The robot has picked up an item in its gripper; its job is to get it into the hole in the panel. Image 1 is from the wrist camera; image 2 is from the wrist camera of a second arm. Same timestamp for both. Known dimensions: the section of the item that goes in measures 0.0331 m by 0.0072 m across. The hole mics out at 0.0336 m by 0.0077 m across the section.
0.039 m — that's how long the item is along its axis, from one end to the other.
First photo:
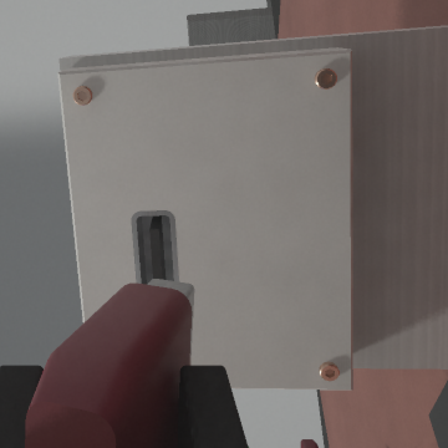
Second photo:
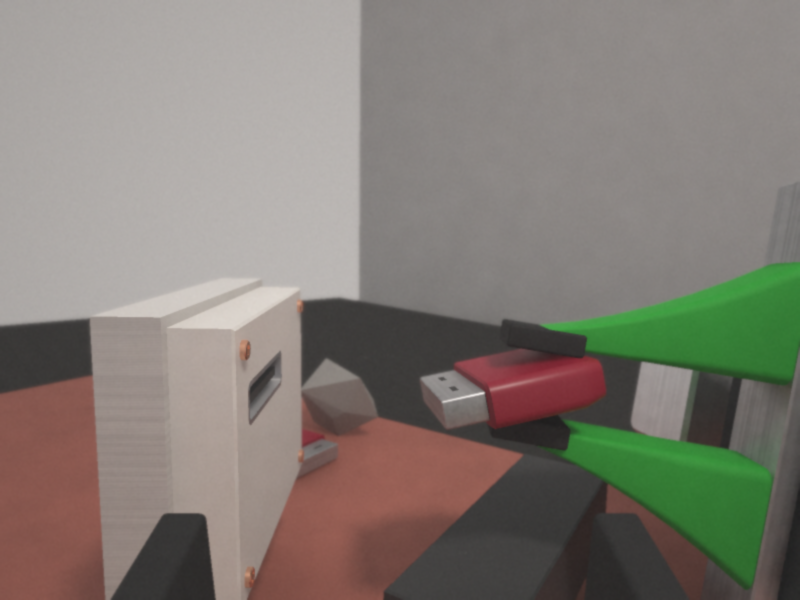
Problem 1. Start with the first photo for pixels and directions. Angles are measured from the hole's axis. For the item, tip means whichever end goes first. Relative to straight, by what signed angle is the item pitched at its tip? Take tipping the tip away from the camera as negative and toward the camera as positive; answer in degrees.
-5.5°
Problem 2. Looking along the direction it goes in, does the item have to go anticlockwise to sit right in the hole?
Yes
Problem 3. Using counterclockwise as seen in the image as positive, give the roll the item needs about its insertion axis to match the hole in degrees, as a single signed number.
5.2
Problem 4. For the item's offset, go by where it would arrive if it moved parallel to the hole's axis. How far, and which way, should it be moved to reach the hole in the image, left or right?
4 mm left
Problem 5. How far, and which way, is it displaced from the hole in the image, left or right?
4 mm right
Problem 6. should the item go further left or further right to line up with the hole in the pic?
further left
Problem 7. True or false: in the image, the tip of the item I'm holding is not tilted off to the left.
True
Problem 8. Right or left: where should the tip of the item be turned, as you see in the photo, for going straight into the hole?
left
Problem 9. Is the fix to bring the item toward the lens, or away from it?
Away from the lens, 4 mm.
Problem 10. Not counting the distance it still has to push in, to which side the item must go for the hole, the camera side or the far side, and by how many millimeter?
To the far side, 4 mm.
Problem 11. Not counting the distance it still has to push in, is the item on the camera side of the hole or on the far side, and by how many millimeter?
On the camera side, 4 mm.
